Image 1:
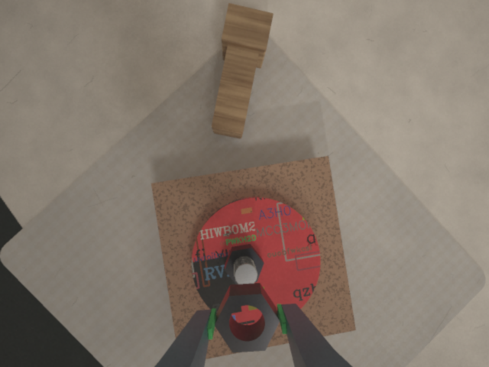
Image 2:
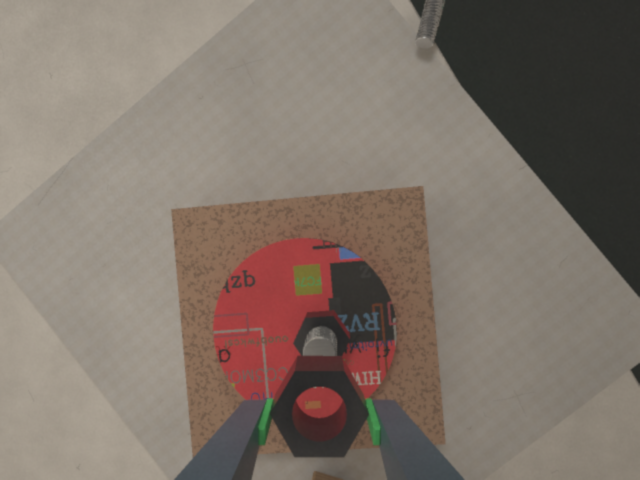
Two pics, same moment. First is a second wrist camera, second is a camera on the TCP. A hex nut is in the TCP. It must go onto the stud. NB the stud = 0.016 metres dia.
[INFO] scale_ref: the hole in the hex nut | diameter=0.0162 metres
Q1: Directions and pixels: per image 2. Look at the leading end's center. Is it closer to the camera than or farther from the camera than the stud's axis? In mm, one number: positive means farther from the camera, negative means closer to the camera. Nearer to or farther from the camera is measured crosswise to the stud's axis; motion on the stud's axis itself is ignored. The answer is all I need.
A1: -2
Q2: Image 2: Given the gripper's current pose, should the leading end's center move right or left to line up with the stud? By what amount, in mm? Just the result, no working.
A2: 2 mm left
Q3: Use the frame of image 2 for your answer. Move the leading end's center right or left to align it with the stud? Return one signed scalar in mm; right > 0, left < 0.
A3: -2
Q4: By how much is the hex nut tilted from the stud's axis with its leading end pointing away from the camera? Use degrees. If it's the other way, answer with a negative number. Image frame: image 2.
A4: 1
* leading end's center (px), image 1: [246, 308]
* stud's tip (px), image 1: [245, 275]
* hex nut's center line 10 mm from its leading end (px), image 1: [247, 319]
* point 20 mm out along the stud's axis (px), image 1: [247, 287]
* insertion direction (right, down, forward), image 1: [-0.05, 0.01, 1.00]
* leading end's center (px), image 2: [319, 393]
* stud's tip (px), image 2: [319, 353]
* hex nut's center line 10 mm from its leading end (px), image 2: [319, 408]
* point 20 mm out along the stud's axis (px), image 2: [316, 370]
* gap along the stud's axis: 44 mm
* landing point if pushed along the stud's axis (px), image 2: [324, 350]
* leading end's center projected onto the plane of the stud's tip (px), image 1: [242, 278]
